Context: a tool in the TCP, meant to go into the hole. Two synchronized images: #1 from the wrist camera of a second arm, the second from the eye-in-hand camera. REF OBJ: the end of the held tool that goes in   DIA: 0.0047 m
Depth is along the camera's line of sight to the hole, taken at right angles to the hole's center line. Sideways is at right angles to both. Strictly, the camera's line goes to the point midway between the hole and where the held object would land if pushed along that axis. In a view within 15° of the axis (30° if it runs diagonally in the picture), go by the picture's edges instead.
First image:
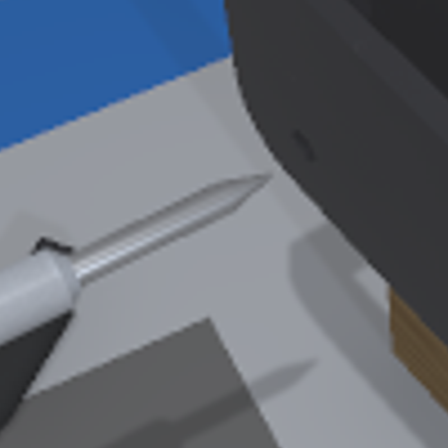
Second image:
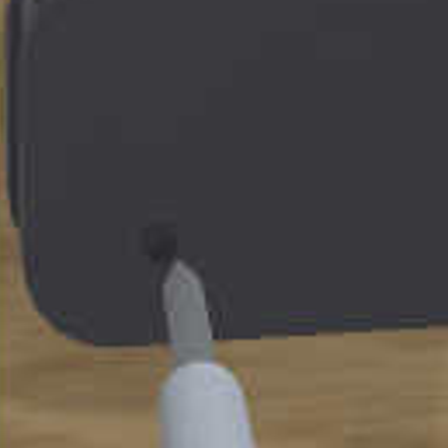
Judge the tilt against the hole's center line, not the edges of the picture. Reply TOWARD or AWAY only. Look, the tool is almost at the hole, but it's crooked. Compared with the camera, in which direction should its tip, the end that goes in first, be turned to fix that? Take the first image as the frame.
AWAY
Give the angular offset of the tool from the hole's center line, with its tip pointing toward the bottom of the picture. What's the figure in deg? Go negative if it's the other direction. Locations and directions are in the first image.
5.5
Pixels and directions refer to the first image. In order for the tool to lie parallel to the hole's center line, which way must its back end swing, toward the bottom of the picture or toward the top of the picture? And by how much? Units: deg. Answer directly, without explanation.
Down, 5.5°
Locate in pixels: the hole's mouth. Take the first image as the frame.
(304, 146)
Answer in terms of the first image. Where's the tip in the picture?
(270, 175)
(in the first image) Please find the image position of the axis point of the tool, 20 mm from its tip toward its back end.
(140, 238)
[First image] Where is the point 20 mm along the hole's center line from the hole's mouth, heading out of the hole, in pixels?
(185, 220)
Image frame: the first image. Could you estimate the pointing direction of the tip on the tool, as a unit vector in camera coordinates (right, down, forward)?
[0.83, -0.41, 0.37]
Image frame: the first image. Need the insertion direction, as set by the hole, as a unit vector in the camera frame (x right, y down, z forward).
[0.76, -0.48, 0.43]
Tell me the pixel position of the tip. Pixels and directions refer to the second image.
(178, 262)
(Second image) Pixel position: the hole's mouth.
(158, 242)
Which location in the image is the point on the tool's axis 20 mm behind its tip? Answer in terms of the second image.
(191, 345)
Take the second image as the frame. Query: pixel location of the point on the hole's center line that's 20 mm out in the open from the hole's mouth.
(190, 317)
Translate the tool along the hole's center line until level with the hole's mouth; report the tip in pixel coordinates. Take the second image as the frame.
(168, 240)
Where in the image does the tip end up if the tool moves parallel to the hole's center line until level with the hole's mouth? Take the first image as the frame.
(309, 151)
